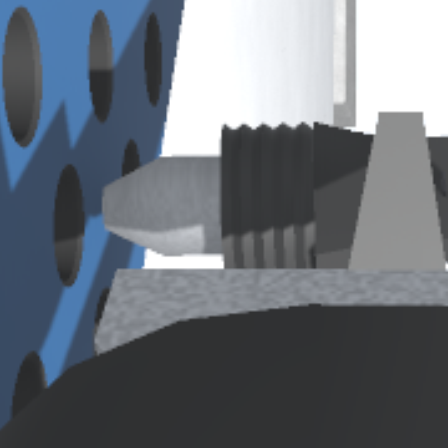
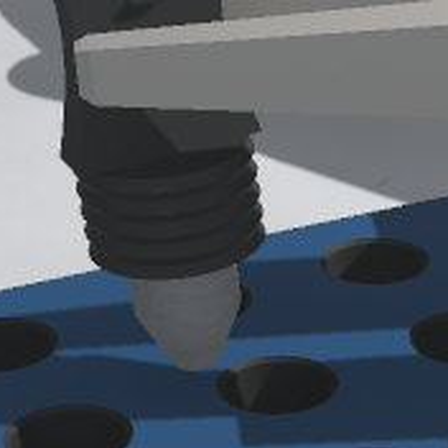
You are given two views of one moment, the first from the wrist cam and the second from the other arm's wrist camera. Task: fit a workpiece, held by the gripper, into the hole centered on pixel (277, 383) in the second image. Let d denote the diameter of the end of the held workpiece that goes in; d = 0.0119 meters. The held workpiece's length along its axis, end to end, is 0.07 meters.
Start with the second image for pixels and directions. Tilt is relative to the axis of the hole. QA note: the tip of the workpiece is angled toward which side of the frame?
Right
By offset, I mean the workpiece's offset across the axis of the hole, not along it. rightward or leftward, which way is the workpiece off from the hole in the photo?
leftward
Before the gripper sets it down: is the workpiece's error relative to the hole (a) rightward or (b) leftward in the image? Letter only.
b
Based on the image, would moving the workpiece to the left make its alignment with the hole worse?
Yes
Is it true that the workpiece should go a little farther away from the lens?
No
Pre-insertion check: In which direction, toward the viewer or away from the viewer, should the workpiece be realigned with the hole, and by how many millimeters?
Toward the viewer, 3 mm
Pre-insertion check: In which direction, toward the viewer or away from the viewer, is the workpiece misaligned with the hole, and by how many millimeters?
Away from the viewer, 3 mm
